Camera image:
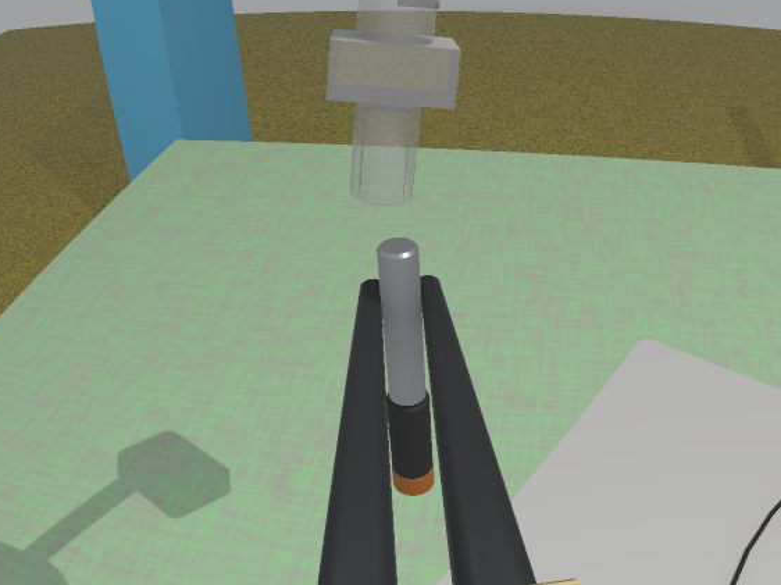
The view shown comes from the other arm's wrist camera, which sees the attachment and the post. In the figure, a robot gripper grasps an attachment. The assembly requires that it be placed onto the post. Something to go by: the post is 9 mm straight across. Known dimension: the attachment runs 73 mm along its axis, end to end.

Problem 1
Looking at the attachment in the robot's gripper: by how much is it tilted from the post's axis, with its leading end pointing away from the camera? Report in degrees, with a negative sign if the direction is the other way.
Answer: -3

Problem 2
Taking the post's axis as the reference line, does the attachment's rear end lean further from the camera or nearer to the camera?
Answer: further

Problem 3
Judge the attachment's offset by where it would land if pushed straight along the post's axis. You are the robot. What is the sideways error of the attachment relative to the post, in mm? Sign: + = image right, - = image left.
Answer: -2.7 mm

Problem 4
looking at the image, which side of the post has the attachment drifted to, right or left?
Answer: left

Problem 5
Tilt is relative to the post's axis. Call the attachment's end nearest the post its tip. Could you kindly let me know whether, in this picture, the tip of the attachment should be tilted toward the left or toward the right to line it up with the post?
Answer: The tip should be tilted toward the right.

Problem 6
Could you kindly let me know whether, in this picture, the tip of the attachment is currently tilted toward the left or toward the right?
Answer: The tip is tilted toward the left.

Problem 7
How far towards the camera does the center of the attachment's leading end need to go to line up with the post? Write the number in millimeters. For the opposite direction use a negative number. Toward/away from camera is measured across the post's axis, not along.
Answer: 5.6

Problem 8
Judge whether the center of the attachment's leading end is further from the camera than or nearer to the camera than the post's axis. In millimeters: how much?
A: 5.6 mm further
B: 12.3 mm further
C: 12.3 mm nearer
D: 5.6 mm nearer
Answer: A
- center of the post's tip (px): (397, 245)
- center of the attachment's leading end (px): (381, 193)
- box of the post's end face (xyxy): [380, 237, 414, 254]
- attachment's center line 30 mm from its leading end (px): (392, 55)
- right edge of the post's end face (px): (414, 244)
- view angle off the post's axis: 61°
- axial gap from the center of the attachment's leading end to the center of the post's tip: 9.8 mm
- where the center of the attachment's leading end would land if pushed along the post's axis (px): (384, 234)
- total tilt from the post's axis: 9°
